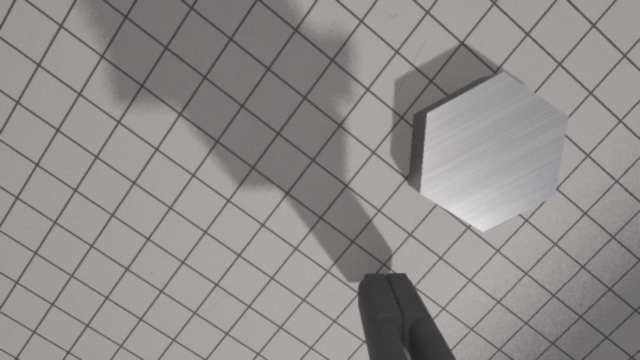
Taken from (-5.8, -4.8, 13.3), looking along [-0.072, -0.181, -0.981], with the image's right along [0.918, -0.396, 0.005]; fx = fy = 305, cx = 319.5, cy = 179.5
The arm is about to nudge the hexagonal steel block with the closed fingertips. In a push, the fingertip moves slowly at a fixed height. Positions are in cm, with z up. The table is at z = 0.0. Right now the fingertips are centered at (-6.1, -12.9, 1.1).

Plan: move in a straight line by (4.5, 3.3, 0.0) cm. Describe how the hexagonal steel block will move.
It slides along with almost no turn.

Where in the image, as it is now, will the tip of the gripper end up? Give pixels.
(459, 186)
